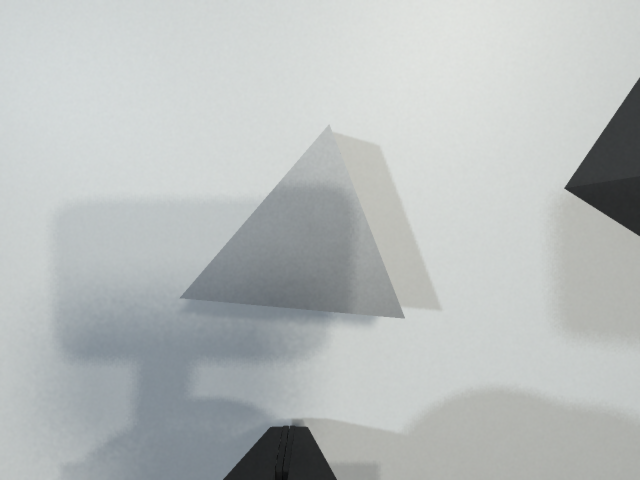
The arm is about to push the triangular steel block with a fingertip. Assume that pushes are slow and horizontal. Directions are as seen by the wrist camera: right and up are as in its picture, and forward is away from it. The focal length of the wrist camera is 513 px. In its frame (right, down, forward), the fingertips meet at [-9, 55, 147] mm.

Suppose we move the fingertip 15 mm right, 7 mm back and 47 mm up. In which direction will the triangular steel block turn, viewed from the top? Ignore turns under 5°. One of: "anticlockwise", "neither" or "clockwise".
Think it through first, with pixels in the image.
The push goes from [289, 432] to [341, 271].
In the image, it goes mostly up.
The center of mass is at [306, 242].
The push's line passes right of the center of mass.
Pushing up, right of the center of mass, turns it counterclockwise.
Answer: anticlockwise
